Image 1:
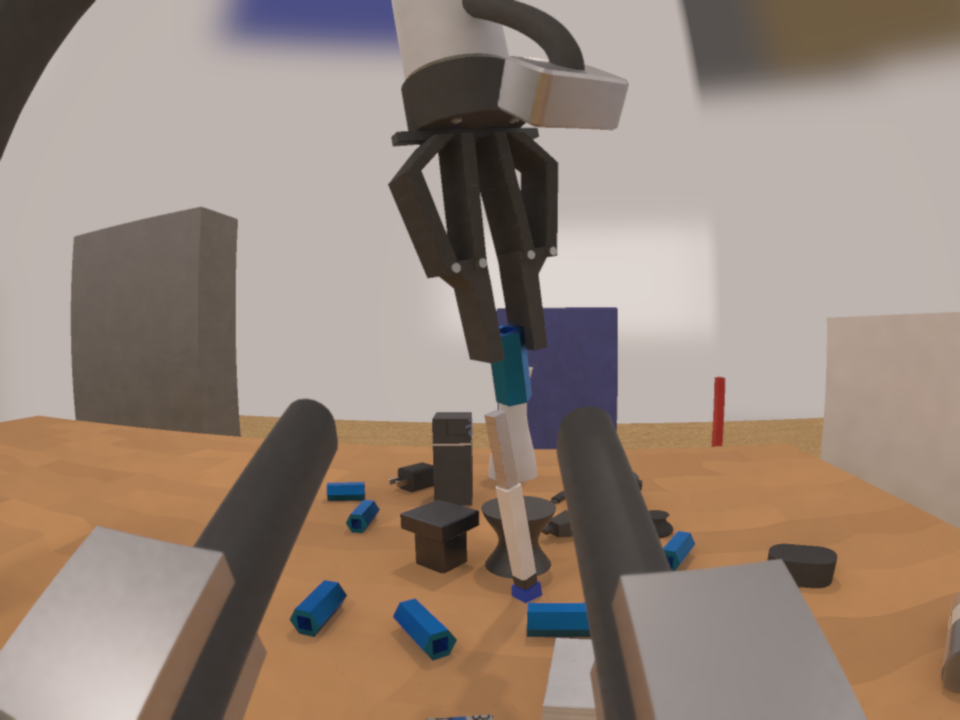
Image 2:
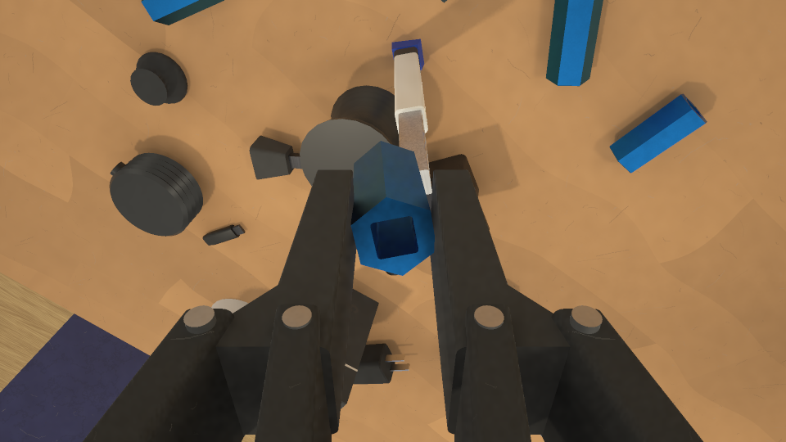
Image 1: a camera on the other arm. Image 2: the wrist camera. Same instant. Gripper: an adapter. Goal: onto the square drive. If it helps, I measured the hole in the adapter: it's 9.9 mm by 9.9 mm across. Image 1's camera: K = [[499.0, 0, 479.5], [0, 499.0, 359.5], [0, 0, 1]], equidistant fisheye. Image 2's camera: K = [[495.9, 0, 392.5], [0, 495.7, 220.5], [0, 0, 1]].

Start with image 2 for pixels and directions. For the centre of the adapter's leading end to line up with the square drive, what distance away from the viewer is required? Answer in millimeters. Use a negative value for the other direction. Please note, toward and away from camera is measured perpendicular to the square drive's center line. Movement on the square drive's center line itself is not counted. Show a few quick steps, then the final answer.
Image 2: leading end at (387, 173), square drive at (416, 183)
Image 1: leading end at (514, 398), square drive at (494, 413)
Let g be the gap along the axis, d the offset away from image 2's camera, and s the offset to the right in image 2
s ≈ -9.1 mm
In image 2 it looks -3.9 mm out along the axis: 0.53 g + 0.85 d + 0.04 s = -3.9
In image 1 it looks 6.3 mm out along the axis: 0.96 g + 0.25 d - 0.15 s = 6.3
Solving: g = 7.4 mm, d = -8.8 mm
Answer: +8.8
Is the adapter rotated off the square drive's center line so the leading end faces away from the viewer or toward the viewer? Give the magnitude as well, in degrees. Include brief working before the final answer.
Leading end at (387, 173)
30 mm back along its center line: (392, 216)
If it were straight, that would be at (386, 233)
The difference has a component of 15.4 px toward the viewer
At about 3.14 px/mm, that's 15.4 / 3.14 = 4.9 mm
Its back end leans asin(4.9 / 30) = 9° that way, so its leading end points away from the viewer
Answer: 9 degrees away
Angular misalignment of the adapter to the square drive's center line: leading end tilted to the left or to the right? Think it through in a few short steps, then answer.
Leading end at (387, 173)
30 mm back along its center line: (392, 216)
If it were straight, that would be at (386, 233)
The difference has a component of 6.8 px to the right
At about 3.92 px/mm, that's 6.8 / 3.92 = 1.7 mm
Its back end leans asin(1.7 / 30) = 3° that way, so its leading end points to the left
Answer: Left
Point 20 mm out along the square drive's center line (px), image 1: (488, 380)
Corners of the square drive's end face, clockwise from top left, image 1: (483, 415), (495, 409), (506, 411), (494, 417)
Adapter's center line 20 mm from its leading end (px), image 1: (509, 366)
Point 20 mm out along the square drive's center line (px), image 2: (418, 219)
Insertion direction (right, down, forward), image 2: [0.00, -0.59, 0.81]
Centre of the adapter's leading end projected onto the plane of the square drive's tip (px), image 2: (387, 161)
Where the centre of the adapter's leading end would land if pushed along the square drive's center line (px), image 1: (516, 411)
